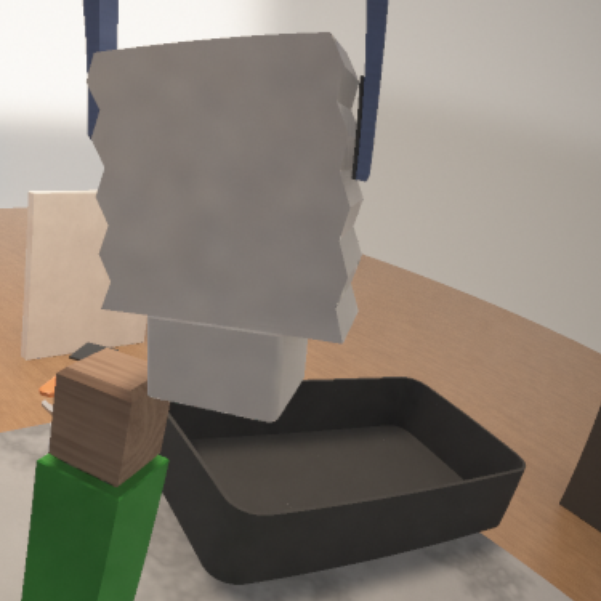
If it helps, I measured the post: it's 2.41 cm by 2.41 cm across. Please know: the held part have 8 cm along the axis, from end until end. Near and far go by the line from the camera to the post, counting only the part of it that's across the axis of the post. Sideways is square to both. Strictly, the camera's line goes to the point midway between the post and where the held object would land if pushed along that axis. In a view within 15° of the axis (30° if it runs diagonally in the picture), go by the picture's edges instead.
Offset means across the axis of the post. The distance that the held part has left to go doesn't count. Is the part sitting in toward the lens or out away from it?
in
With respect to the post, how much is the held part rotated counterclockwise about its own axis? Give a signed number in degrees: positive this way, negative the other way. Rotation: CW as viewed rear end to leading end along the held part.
+3.1
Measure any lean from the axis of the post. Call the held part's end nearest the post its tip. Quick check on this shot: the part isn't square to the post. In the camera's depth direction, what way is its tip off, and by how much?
Toward the camera, 2.0°
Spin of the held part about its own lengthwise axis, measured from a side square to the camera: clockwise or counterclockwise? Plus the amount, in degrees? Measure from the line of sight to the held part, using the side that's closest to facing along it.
Clockwise, 17.4°
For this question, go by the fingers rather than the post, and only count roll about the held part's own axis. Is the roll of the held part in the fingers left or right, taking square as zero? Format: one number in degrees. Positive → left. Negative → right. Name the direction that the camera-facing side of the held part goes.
+4.0
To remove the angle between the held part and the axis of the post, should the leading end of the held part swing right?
No
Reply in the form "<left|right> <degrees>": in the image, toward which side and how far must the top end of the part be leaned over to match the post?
right 7.5
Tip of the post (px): [117, 367]
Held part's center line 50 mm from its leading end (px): [233, 178]
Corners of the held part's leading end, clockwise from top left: [143, 396], [194, 355], [305, 375], [274, 424]
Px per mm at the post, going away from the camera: 1.5
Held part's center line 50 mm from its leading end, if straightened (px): [261, 181]
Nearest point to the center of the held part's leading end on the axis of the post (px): [120, 349]
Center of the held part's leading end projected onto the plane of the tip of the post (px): [225, 404]
